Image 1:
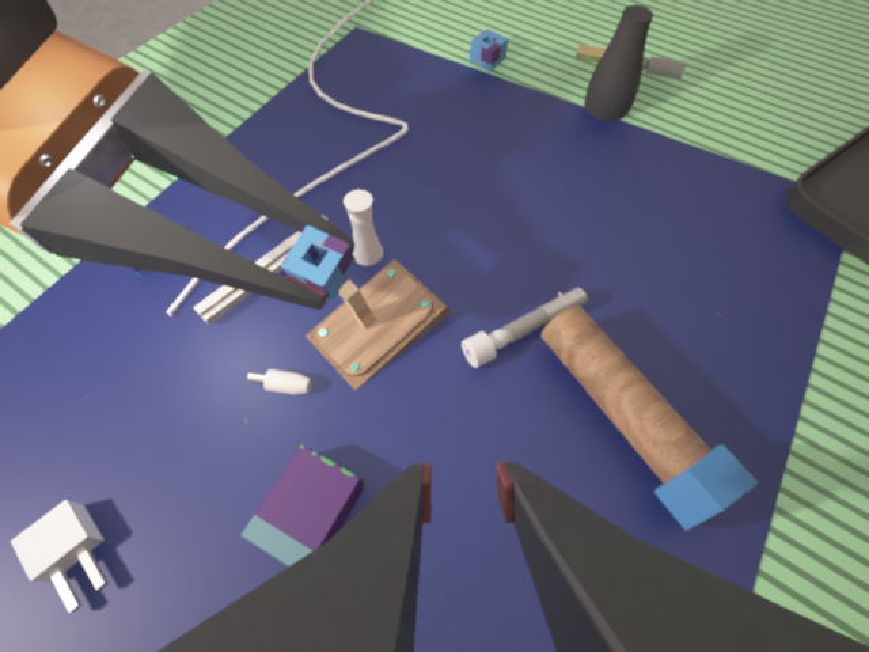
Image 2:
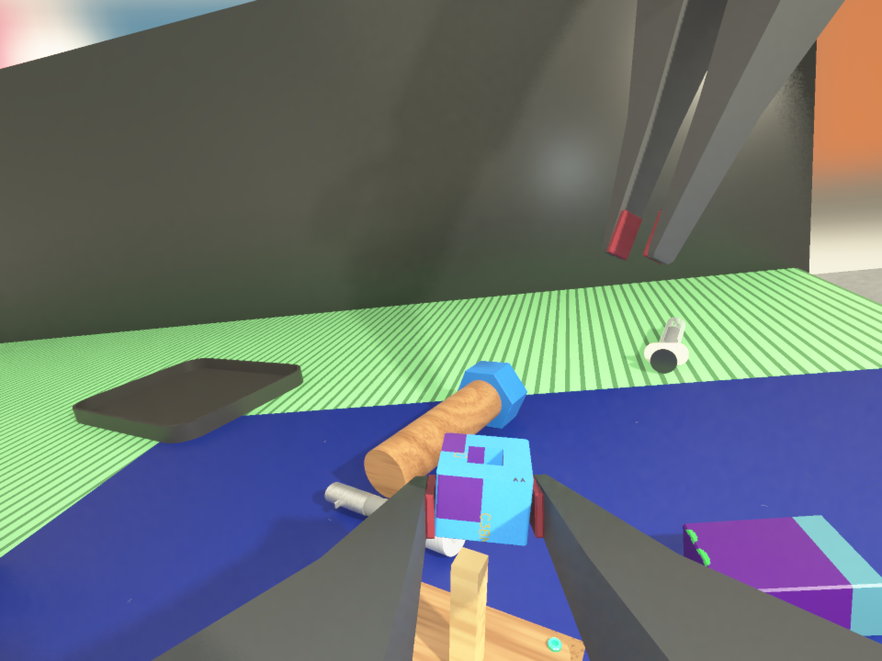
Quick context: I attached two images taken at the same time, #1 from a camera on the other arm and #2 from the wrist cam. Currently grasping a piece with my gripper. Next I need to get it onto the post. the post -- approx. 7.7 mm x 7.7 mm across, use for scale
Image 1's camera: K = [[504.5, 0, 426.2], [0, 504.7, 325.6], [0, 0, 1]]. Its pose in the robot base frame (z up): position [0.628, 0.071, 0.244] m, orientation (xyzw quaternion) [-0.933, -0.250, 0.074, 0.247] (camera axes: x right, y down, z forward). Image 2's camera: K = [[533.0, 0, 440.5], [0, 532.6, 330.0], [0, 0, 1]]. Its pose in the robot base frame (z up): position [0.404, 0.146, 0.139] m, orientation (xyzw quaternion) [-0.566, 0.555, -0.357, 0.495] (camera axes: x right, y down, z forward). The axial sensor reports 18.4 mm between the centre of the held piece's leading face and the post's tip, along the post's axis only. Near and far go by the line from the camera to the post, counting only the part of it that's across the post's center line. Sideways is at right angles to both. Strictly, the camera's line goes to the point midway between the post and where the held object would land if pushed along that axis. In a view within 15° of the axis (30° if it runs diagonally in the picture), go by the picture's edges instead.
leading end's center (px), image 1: [325, 271]
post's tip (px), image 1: [347, 289]
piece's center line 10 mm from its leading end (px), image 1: [319, 261]
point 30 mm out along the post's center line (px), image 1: [328, 257]
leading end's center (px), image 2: [481, 514]
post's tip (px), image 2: [469, 560]
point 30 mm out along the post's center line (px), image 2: [473, 463]
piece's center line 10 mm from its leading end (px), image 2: [483, 478]
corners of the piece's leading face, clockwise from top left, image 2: [442, 487], [523, 495], [527, 547], [433, 537]
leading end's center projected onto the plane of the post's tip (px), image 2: [478, 573]
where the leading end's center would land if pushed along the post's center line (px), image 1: [337, 290]
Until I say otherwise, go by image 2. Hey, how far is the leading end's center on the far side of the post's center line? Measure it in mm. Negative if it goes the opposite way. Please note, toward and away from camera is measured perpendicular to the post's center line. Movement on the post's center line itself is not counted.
-4.5
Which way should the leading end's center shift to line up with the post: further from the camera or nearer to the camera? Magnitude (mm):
4.5 mm further
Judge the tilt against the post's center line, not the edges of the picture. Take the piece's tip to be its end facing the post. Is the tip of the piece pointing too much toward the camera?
Yes
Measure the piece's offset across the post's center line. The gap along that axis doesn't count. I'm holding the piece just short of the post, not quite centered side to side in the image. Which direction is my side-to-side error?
Rightward.
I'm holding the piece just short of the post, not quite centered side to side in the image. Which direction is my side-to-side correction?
Leftward.
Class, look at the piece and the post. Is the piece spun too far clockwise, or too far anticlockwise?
anticlockwise
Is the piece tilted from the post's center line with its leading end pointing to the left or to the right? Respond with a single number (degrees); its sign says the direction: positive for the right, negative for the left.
-2
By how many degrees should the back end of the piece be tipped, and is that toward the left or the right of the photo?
2°, toward the left.
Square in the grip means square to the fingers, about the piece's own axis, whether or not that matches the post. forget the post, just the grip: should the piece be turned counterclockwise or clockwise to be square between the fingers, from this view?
counterclockwise
